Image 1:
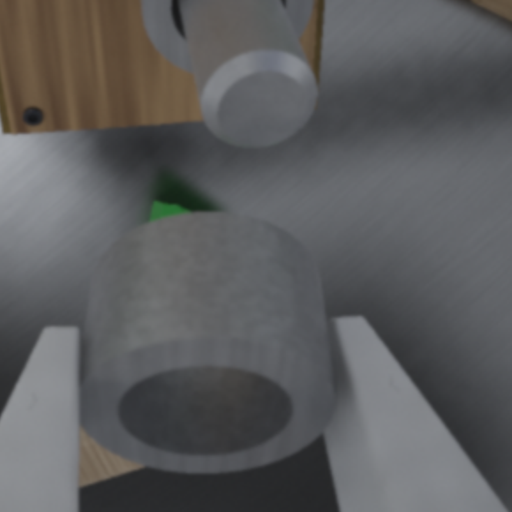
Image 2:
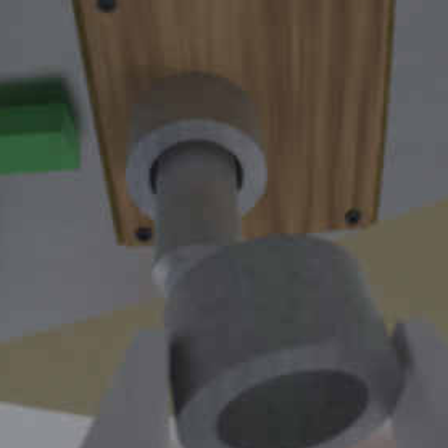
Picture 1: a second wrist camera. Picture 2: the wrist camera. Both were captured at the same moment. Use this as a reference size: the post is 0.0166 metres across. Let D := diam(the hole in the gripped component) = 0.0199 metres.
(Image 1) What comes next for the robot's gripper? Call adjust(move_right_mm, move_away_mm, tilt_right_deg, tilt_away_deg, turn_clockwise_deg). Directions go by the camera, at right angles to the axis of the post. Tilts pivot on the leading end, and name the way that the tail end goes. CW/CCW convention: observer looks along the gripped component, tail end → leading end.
adjust(12.5, -12.7, 6, 1, 0)
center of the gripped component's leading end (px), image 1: [205, 292]
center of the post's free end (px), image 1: [262, 109]
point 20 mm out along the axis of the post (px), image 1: [292, 209]
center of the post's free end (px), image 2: [199, 285]
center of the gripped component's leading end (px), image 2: [265, 307]
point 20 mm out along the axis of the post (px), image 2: [202, 377]
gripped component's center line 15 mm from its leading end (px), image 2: [287, 392]
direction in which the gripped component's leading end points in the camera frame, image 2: [-0.11, -0.51, 0.86]
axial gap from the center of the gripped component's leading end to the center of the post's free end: 19 mm
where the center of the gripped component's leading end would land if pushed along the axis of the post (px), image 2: [254, 220]
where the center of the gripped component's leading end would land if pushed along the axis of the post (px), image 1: [191, 195]
